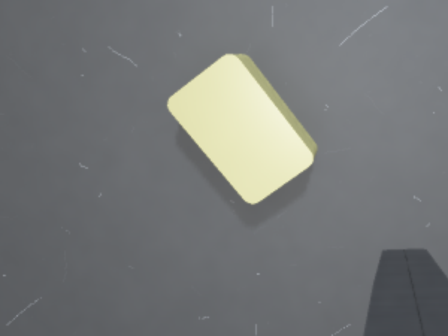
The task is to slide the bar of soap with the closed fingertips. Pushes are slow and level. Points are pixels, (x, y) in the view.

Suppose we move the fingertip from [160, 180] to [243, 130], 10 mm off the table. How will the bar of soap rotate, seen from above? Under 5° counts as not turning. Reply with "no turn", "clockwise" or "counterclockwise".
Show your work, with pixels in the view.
In the view, it goes mostly right.
The center of mass is at [247, 128].
The push's line passes through the center of mass.
Pushing right, through the center of mass, slides it with almost no turn.
Answer: no turn
